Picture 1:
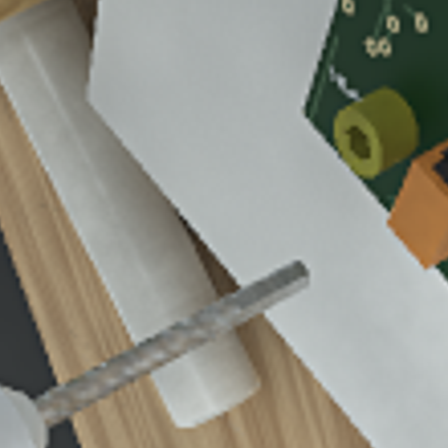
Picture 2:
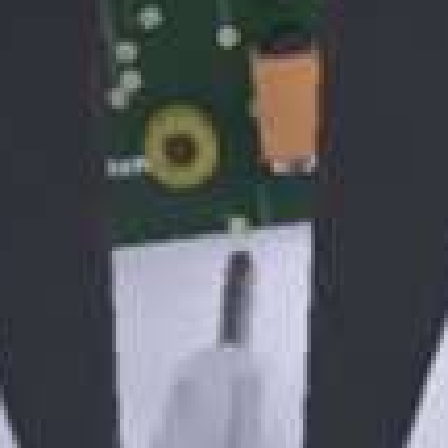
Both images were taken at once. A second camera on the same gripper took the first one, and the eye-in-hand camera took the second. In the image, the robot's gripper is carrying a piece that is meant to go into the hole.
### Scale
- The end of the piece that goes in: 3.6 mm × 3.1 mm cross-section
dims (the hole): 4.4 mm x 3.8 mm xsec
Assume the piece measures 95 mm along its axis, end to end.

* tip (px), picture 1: x=302, y=272
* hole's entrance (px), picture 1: x=357, y=143
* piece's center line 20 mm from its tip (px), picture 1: x=161, y=348
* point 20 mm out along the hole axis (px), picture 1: x=217, y=223
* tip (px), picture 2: x=241, y=263
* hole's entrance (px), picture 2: x=180, y=151
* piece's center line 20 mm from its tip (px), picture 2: x=235, y=327
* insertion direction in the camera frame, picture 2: [0.00, -0.44, 0.90]
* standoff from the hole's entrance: 0.9 cm
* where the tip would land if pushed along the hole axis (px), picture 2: x=240, y=239
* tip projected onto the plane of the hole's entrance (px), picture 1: x=362, y=237
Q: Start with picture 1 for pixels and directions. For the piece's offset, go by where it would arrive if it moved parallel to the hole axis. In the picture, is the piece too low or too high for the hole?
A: It's too low in the picture.
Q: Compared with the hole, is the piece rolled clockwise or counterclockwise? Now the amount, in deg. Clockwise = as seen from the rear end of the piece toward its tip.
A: Hard to tell from this view: probably between 24.0° clockwise and 8.0° counterclockwise. A closer look or another angle would help.
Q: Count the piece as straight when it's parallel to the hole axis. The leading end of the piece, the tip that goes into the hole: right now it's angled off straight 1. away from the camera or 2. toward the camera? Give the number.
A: 2
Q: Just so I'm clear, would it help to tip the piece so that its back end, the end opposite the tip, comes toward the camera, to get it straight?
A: Yes
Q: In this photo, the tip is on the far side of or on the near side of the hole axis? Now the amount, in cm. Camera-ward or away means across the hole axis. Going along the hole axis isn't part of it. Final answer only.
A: 0.8 cm to the far side
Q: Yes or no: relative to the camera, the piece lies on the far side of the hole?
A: Yes
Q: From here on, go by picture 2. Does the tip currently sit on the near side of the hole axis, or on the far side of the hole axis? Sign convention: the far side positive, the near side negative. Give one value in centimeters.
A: 1.0
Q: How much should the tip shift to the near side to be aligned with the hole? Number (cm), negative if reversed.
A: 1.0
